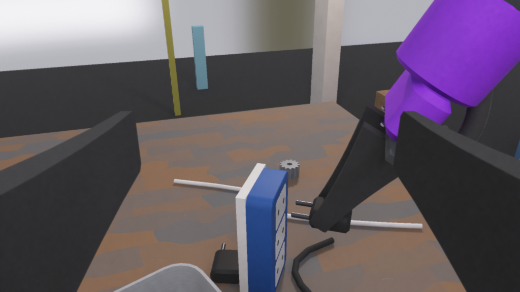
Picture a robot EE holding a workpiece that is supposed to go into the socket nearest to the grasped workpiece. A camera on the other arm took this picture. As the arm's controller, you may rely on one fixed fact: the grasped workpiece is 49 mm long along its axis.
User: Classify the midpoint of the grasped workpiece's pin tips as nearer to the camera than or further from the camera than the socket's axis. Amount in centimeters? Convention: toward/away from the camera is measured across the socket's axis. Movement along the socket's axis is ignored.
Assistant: Can't tell exactly from this view: probably between 1.70 cm nearer and 0.30 cm further. I'd look again from closer, or from another side.

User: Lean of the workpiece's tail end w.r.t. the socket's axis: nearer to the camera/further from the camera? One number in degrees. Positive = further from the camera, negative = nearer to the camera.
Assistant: 0

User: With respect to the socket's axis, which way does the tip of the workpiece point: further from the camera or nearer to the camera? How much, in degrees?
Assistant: 0°

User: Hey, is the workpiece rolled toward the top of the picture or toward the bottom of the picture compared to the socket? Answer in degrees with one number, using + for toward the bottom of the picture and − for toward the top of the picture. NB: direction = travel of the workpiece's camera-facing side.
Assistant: 0

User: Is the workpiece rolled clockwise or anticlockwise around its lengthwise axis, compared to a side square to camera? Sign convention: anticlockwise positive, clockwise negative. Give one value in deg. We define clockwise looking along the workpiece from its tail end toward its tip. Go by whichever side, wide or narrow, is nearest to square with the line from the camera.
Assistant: 35
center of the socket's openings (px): [281, 206]
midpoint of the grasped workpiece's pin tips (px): [293, 208]
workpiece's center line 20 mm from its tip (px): [316, 211]
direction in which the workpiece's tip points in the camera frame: [-0.96, -0.12, 0.26]
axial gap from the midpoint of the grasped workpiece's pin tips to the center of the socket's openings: 1.13 cm
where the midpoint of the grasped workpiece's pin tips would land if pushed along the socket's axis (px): [281, 206]
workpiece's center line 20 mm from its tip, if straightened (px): [316, 211]
